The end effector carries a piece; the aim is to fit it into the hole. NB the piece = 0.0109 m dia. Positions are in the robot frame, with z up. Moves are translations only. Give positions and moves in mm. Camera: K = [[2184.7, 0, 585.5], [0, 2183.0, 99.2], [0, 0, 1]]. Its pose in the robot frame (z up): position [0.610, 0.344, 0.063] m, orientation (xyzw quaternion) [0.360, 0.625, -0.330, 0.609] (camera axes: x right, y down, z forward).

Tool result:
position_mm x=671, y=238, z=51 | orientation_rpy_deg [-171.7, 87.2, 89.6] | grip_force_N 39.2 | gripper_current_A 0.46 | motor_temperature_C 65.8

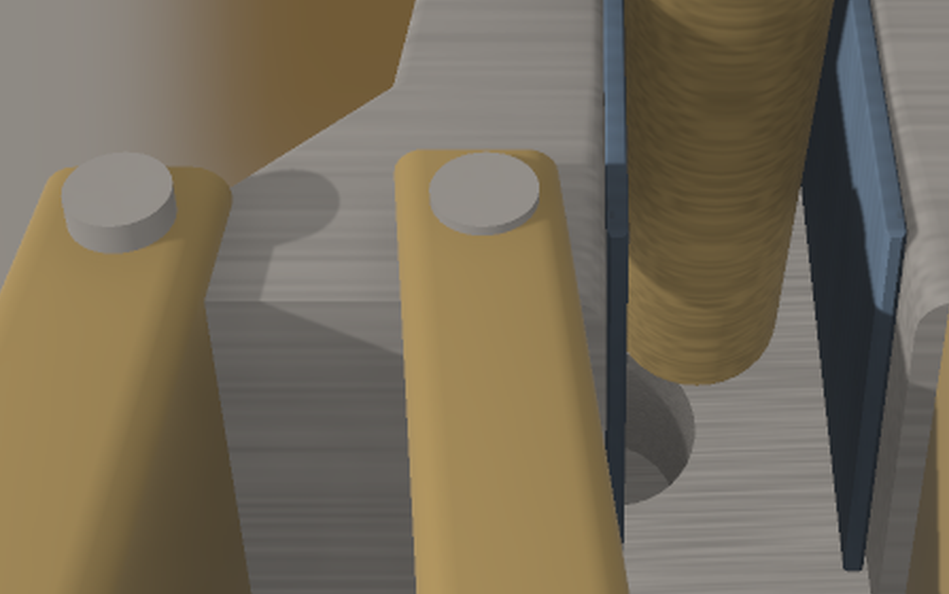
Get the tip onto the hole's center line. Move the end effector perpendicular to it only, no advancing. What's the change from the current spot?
x=2, y=3, z=5
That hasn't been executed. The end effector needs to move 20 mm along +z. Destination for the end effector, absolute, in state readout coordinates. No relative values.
x=671, y=238, z=71
